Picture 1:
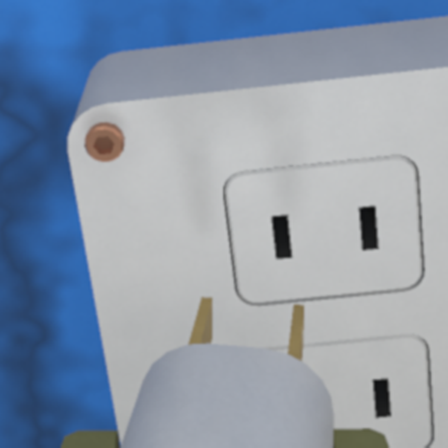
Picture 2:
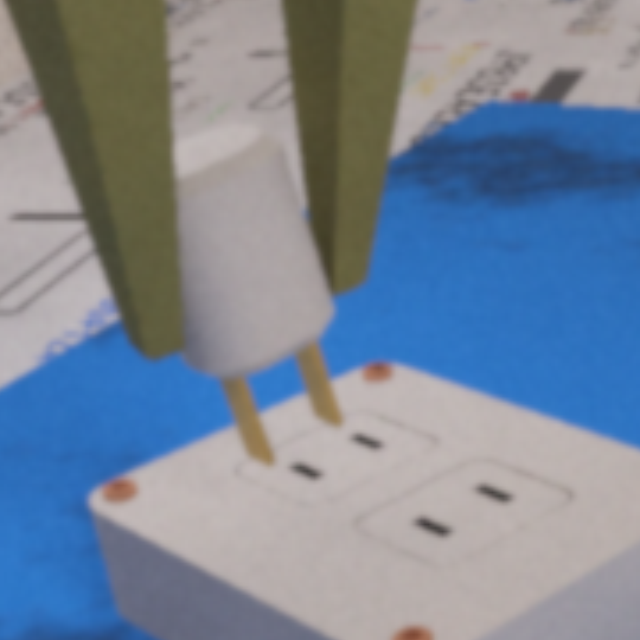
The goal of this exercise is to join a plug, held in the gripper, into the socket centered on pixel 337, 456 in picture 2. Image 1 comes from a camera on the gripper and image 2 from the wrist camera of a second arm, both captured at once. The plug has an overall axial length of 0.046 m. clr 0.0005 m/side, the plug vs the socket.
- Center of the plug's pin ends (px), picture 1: [252, 319]
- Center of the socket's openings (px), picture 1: [325, 232]
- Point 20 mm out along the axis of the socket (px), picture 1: [342, 319]
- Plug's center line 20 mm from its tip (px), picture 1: [234, 419]
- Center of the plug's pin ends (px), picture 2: [296, 441]
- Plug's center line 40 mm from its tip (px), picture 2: [210, 194]
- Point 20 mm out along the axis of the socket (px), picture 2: [318, 340]
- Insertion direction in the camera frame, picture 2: [0.09, 0.83, 0.54]
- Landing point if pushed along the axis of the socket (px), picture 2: [306, 495]
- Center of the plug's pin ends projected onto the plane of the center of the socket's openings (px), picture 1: [250, 279]
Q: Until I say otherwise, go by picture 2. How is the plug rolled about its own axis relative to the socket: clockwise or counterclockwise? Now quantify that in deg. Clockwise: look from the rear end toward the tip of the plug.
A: Clockwise, 6°
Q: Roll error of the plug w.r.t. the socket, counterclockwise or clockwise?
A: Clockwise
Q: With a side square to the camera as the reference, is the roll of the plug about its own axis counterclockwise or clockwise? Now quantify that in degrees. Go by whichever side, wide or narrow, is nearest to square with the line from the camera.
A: Counterclockwise, 24°
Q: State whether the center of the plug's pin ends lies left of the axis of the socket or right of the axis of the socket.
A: Left
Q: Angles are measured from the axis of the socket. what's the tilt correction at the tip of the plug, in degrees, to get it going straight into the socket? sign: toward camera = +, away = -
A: +2°
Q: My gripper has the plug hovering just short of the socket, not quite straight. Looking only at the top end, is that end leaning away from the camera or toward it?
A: Toward the camera.
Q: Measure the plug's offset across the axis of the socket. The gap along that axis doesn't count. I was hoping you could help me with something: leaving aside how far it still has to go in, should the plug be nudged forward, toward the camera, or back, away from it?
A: back
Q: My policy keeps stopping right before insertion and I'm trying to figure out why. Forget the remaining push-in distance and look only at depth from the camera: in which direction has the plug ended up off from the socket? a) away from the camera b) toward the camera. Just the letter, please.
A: b
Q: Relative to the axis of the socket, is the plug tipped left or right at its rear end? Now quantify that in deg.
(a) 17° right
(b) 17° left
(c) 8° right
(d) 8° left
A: d
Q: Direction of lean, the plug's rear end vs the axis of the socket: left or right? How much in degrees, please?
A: Left, 8°
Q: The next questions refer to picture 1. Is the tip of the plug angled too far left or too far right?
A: Too far right
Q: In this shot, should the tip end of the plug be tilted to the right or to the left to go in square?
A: It should be tilted to the left.
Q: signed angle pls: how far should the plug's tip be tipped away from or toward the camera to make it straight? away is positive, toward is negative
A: -3°
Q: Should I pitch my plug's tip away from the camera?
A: No.
